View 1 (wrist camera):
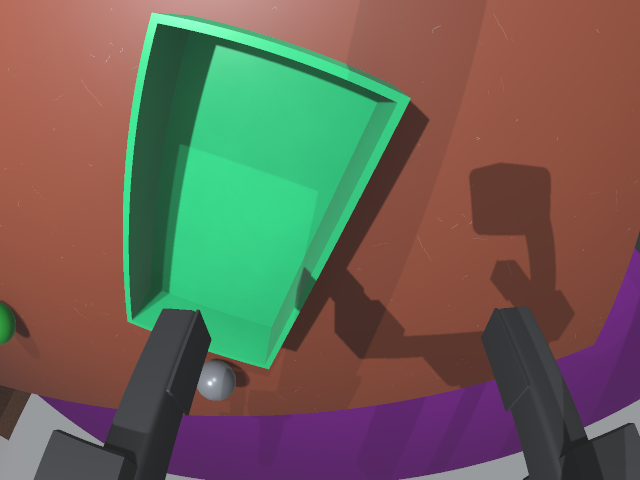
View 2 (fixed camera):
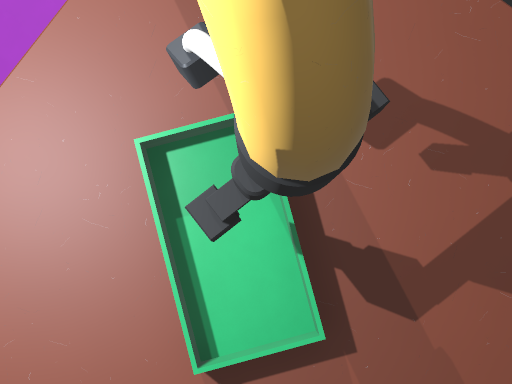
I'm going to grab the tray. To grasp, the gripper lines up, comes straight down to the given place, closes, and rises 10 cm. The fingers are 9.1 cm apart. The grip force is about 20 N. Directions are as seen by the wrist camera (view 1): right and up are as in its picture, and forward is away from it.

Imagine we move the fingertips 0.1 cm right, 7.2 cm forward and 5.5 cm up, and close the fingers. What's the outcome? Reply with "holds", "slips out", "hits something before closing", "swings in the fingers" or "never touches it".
holds

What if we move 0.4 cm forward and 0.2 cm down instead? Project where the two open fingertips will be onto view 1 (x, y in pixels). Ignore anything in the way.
[210, 328] and [480, 326]

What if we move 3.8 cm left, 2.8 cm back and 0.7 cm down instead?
[64, 358] and [392, 393]

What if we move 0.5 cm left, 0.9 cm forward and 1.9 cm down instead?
[204, 367] and [458, 368]
